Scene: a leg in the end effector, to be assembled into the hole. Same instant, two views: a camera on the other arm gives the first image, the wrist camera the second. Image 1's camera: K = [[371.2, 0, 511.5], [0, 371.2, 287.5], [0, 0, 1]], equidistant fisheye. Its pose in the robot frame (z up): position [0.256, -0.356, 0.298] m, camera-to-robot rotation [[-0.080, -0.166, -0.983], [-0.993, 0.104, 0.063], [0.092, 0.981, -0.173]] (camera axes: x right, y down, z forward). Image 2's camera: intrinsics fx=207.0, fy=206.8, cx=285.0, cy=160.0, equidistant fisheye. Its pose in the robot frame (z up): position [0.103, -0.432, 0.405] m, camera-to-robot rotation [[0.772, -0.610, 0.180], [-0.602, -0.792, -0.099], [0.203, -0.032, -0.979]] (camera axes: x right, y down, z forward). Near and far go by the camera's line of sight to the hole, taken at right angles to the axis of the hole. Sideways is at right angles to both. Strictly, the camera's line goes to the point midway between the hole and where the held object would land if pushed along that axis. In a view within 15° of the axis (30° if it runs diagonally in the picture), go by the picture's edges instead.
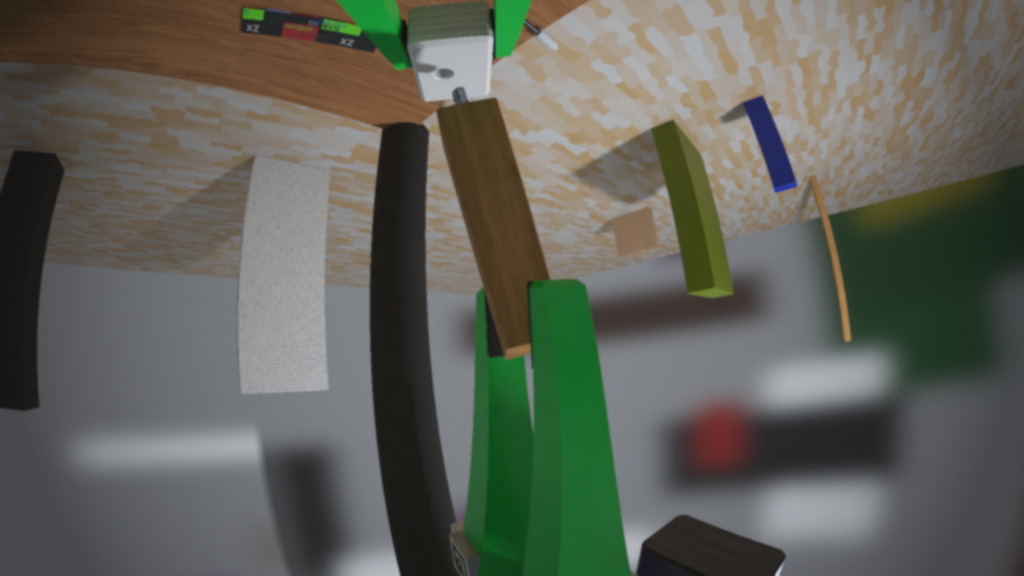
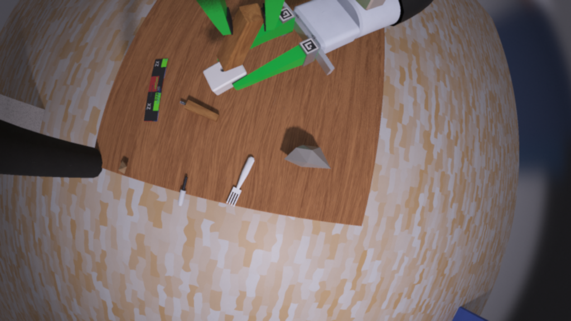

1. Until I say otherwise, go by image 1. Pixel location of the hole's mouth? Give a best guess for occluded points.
(443, 74)
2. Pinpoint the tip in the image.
(459, 92)
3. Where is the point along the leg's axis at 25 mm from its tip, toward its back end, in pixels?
(472, 137)
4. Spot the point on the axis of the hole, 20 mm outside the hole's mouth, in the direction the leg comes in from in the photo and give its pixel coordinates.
(445, 118)
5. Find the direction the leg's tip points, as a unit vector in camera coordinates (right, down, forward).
[-0.26, -0.91, 0.33]
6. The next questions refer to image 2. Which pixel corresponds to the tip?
(226, 67)
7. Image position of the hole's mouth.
(223, 68)
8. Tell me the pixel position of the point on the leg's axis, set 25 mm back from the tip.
(230, 56)
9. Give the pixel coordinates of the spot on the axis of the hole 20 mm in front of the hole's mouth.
(218, 61)
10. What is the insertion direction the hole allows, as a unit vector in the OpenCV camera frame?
[-0.07, -0.07, 1.00]
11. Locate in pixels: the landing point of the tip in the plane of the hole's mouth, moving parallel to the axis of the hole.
(228, 70)
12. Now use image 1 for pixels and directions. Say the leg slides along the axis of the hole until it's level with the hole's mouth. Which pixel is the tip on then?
(457, 67)
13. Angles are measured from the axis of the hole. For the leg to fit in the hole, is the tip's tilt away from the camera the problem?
Yes
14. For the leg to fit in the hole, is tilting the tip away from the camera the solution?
No
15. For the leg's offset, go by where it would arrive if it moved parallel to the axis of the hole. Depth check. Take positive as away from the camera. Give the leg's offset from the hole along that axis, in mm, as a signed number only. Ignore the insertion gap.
-3.8
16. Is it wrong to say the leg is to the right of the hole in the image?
No
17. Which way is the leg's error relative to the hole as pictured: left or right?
Right
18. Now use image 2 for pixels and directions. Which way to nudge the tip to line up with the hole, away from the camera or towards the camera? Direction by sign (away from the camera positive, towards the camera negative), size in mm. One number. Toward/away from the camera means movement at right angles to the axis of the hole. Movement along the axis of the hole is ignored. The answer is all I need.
5.9
